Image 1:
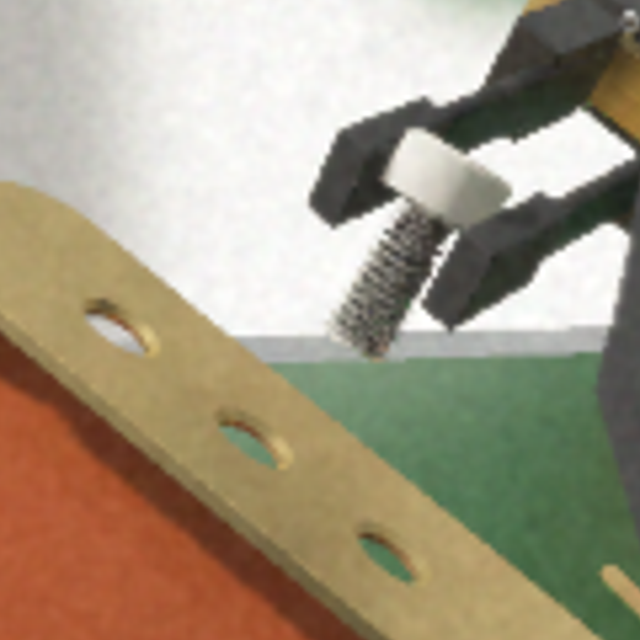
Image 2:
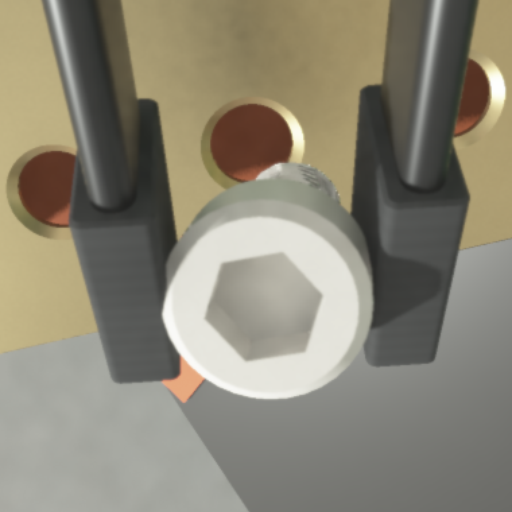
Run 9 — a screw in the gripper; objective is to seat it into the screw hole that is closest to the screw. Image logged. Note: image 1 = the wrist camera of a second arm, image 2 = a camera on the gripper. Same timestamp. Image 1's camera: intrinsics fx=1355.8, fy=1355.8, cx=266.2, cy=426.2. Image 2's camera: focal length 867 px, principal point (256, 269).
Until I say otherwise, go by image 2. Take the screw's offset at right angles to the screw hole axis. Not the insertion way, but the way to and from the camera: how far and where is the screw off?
1.1 mm too far from the camera
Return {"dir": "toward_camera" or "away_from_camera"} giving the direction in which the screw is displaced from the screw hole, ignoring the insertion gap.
{"dir": "away_from_camera"}
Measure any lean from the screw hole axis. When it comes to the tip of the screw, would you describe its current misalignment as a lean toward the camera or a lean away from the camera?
Away
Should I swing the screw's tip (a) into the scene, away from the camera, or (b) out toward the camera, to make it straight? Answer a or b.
b
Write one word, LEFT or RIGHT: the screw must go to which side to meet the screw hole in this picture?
LEFT
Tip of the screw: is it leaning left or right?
Right.
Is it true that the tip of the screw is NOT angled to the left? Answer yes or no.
yes
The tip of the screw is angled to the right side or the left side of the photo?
It is angled to the right side.
